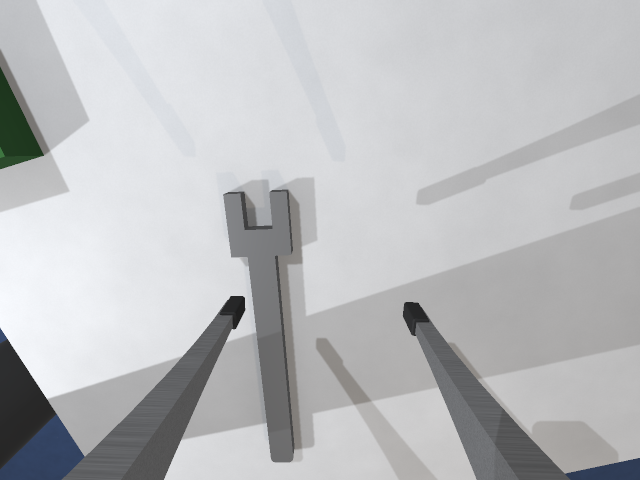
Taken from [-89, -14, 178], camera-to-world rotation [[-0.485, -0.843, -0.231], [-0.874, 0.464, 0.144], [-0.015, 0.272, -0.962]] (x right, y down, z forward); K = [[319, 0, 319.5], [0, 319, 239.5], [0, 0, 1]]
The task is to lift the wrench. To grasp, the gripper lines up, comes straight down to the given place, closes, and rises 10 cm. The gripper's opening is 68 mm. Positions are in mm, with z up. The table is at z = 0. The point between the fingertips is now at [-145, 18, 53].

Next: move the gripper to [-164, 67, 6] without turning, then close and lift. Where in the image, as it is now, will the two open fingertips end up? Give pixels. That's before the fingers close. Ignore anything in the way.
[212, 327] and [324, 331]

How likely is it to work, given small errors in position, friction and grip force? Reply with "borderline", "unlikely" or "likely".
borderline

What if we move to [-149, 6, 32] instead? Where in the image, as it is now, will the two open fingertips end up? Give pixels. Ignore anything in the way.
[280, 279] and [418, 284]

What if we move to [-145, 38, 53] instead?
[206, 323] and [361, 329]

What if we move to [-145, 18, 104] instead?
[201, 387] and [445, 396]

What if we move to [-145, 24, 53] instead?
[232, 310] and [388, 316]
